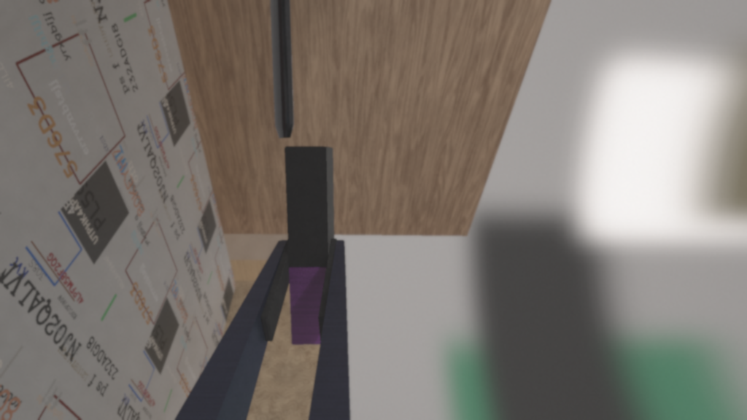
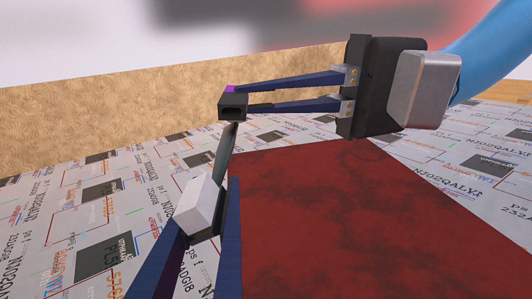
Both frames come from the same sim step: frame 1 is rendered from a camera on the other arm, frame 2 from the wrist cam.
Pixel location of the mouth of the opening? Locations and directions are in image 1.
(310, 146)
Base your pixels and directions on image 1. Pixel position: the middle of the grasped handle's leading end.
(284, 138)
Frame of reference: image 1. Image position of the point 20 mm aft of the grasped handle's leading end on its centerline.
(282, 71)
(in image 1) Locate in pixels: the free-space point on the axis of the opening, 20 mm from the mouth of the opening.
(309, 80)
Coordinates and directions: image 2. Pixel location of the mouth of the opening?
(231, 112)
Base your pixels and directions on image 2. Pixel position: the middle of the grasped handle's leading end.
(231, 124)
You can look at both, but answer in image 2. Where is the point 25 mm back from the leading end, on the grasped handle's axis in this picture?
(227, 139)
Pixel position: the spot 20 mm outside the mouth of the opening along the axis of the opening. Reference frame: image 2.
(228, 122)
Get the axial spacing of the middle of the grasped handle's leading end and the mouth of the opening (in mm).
2.7
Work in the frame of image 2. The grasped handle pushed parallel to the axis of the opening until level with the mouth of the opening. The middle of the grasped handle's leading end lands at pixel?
(232, 123)
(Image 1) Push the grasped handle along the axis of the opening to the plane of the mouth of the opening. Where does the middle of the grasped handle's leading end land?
(285, 146)
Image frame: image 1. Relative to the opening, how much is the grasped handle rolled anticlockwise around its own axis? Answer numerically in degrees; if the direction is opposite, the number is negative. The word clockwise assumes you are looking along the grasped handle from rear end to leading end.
28
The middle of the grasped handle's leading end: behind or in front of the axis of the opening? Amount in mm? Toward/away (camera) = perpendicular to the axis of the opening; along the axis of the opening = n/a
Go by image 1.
1.7 mm behind
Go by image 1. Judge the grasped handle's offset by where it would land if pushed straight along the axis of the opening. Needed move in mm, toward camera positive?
1.7 mm
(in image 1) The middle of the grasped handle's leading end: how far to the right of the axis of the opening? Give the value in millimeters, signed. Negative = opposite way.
-7.9
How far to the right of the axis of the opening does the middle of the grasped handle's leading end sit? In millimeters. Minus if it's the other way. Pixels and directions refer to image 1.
-7.9
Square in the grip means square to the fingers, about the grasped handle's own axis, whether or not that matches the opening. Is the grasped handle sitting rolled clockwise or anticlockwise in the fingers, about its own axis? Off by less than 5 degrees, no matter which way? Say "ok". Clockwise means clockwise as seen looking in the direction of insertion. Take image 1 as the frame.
anticlockwise
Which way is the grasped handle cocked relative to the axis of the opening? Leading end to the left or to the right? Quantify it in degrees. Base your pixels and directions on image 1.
0 degrees
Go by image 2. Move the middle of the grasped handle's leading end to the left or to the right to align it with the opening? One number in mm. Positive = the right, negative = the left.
-2.2
